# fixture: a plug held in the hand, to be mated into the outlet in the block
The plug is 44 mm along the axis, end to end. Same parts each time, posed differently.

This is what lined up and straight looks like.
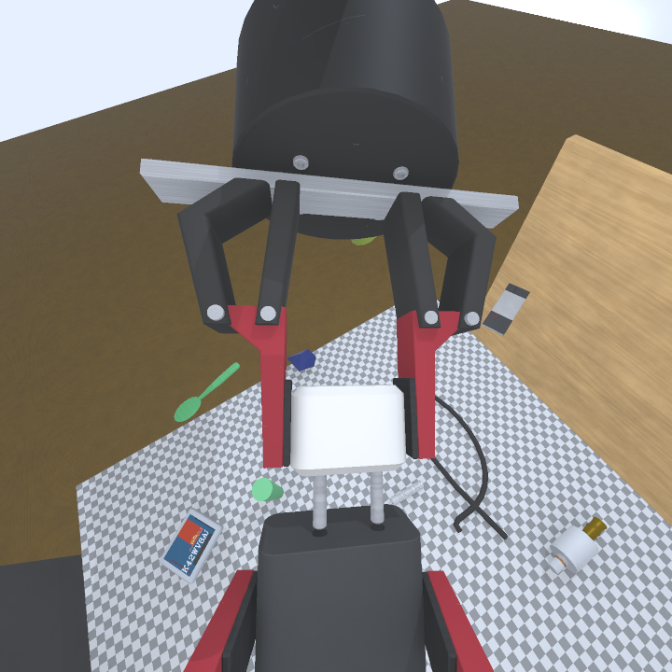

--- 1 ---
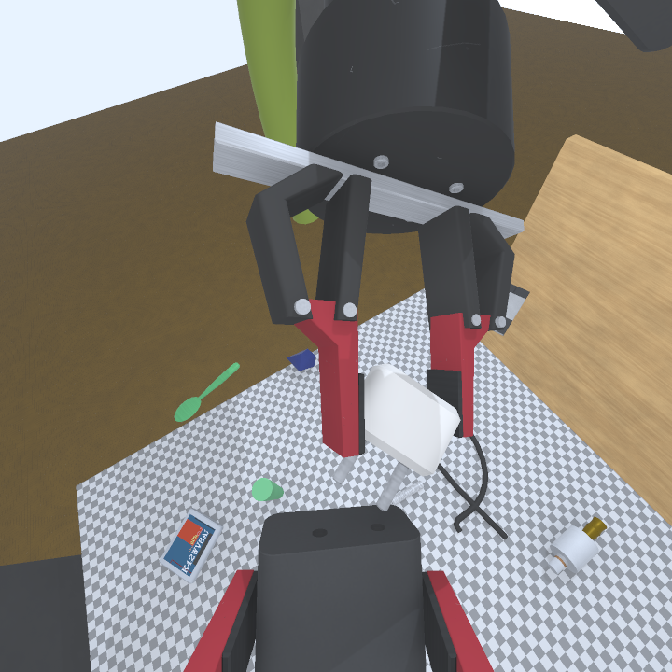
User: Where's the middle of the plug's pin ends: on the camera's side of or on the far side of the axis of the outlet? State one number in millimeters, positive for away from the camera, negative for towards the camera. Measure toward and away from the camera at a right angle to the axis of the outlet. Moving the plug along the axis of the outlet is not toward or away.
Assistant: 7.3
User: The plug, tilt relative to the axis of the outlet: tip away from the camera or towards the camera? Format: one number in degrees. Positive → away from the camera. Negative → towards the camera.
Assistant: -8
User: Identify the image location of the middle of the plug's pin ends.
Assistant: [359, 494]
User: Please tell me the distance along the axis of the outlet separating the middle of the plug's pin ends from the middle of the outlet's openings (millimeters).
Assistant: 7.9

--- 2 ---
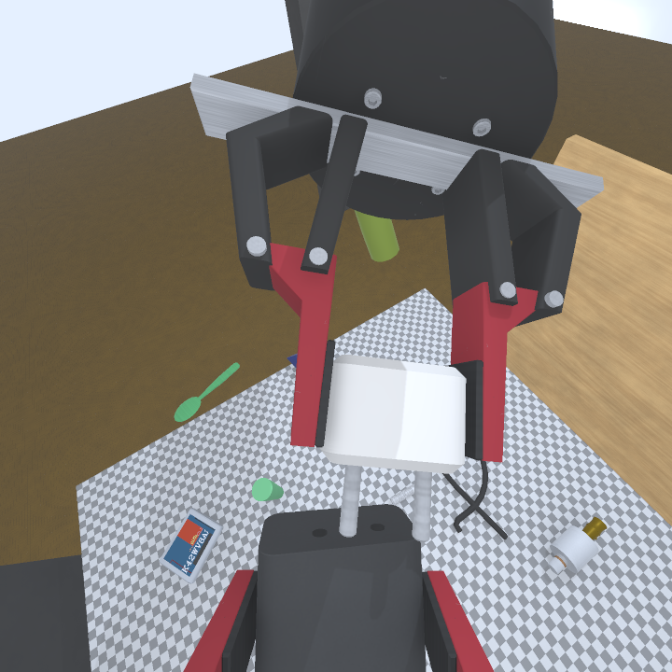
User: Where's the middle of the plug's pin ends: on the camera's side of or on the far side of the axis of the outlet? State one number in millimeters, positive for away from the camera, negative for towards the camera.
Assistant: -21.7
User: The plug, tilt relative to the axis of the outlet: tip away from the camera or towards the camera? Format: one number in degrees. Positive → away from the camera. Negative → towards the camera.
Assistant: -5
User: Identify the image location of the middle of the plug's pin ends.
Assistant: [384, 536]
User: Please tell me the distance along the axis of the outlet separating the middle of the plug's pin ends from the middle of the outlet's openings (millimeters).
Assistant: 9.0

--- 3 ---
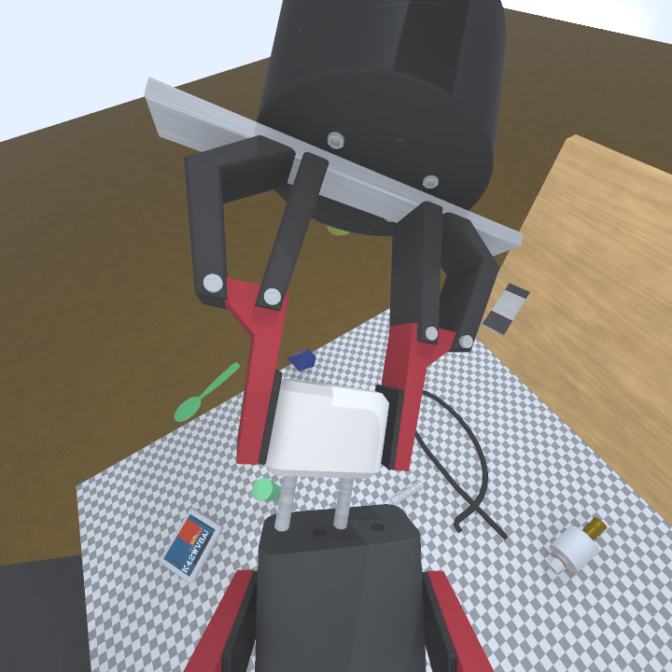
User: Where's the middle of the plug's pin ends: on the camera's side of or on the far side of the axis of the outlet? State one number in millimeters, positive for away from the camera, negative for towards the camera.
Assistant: -2.8
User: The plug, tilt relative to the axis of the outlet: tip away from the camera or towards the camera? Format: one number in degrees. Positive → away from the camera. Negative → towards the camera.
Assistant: 2
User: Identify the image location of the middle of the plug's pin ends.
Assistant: [311, 527]
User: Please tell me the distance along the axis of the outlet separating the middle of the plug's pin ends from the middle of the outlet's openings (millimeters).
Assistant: 2.4
